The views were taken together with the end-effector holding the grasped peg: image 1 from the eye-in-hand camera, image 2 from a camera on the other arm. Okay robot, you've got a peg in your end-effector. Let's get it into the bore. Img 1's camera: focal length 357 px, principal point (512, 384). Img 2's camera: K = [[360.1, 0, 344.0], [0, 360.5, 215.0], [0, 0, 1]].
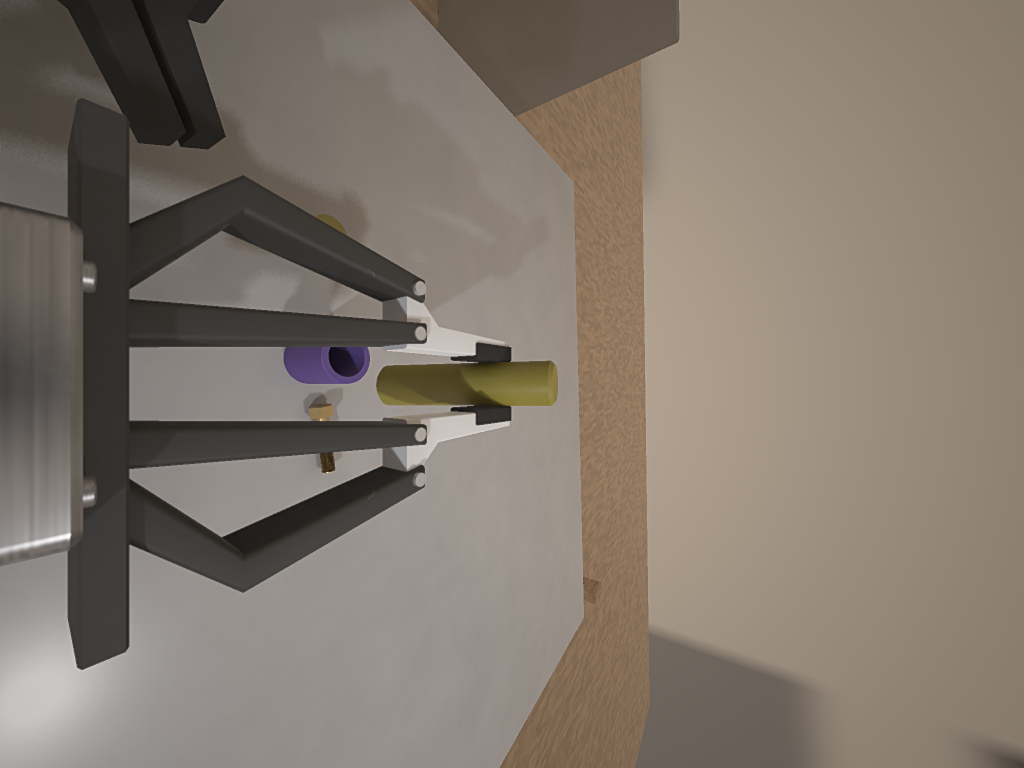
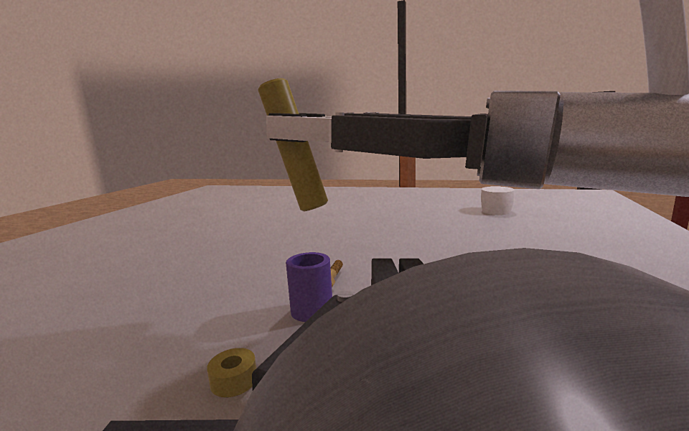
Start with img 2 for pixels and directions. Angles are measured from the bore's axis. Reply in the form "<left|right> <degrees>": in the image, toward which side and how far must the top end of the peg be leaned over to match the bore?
right 15

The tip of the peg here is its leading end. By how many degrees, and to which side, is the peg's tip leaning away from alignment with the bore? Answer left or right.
15 degrees, right

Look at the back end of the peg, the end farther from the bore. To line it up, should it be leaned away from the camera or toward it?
Toward it

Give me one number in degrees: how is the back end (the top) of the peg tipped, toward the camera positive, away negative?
-7°

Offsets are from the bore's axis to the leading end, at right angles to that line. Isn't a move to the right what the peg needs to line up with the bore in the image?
No

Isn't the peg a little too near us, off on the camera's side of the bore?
No

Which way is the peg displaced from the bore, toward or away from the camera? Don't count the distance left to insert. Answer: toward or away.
away
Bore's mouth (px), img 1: (347, 357)
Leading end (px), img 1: (386, 385)
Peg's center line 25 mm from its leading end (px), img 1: (431, 384)
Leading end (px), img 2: (315, 207)
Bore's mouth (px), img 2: (307, 259)
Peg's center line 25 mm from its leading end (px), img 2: (302, 172)
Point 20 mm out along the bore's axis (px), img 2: (305, 231)
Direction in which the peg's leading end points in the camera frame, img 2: [0.31, 0.94, 0.15]
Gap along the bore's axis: 32 mm
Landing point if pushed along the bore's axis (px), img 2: (318, 251)
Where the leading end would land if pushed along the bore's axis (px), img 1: (347, 385)

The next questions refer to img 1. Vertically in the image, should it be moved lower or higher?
Higher

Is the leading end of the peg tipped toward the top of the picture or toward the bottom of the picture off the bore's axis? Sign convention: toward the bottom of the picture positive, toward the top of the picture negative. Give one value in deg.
0
